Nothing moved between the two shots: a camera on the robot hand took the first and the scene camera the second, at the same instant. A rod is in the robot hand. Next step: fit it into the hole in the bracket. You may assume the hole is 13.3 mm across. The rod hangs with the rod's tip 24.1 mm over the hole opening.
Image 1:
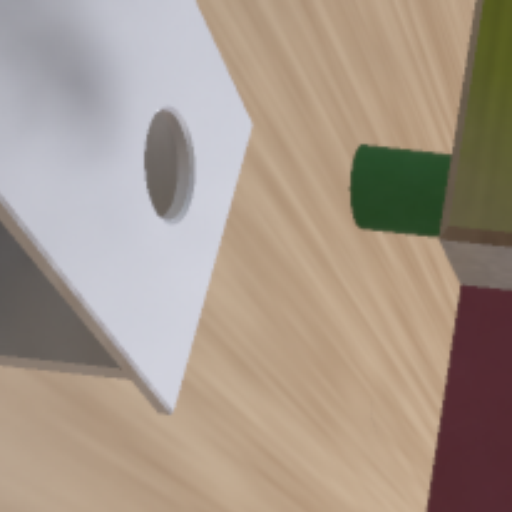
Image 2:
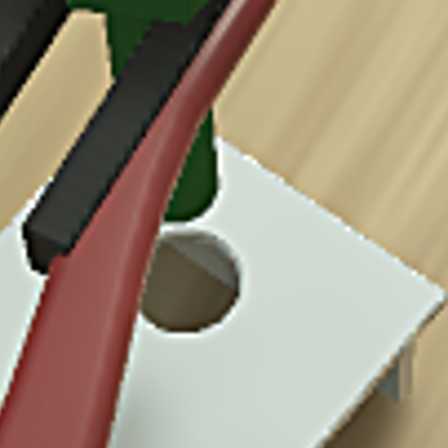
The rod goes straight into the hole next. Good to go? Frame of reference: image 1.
Yes. It's lined up and straight, so push it straight in.
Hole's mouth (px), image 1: (170, 166)
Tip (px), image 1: (362, 187)
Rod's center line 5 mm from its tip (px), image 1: (402, 191)
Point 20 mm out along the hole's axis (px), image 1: (329, 184)
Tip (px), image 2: (173, 184)
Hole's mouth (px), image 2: (184, 281)
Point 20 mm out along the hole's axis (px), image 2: (175, 201)
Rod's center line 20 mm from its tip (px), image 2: (163, 94)
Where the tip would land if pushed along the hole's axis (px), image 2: (183, 281)
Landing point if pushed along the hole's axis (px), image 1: (171, 165)

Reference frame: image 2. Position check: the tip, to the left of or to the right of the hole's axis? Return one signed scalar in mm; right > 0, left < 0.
-0.1
